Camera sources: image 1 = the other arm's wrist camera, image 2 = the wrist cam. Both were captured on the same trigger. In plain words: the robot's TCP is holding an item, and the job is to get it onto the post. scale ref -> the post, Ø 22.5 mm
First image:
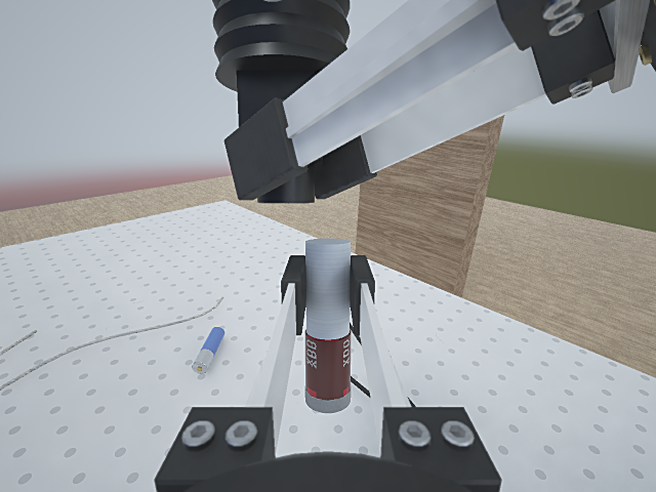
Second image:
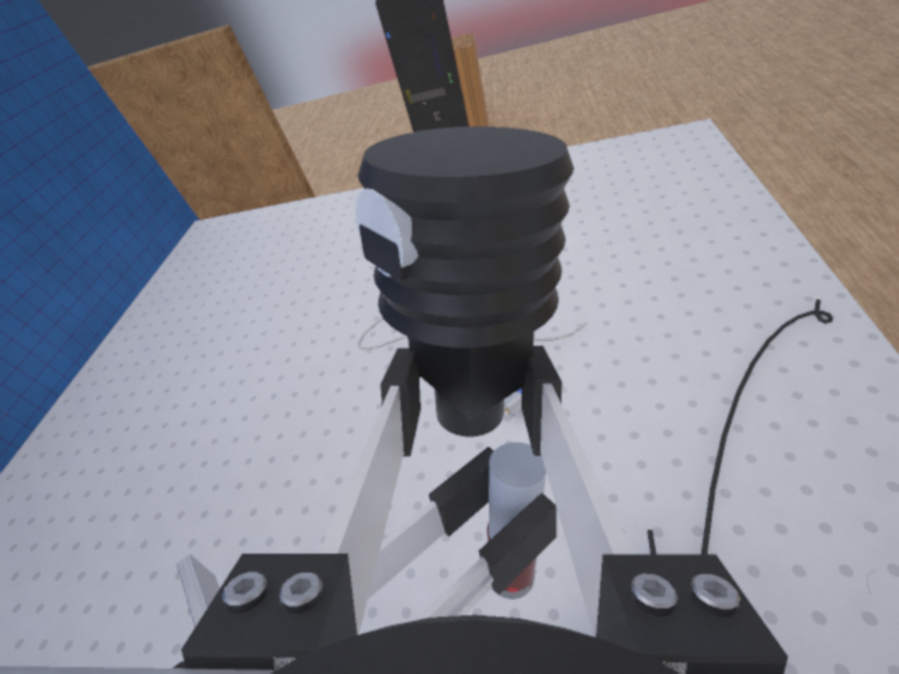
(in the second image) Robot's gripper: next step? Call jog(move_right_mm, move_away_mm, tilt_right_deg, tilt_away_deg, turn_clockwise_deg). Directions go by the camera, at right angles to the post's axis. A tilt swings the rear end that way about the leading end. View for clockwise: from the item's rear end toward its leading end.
jog(19.2, -8.3, 0, 0, 0)
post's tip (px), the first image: (327, 241)
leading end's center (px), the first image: (286, 202)
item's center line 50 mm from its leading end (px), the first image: (284, 88)
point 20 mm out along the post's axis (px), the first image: (327, 200)
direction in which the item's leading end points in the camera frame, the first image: [0.00, 0.99, 0.15]
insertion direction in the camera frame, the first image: [0.00, 0.99, 0.15]
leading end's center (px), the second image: (469, 411)
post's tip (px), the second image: (518, 463)
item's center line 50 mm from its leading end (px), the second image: (467, 301)
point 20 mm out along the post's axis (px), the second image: (520, 428)
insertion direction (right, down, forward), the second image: [0.04, 0.81, 0.58]
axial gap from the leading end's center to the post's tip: 0.0192 m
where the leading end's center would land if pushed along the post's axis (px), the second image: (470, 445)
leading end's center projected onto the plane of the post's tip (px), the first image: (287, 243)
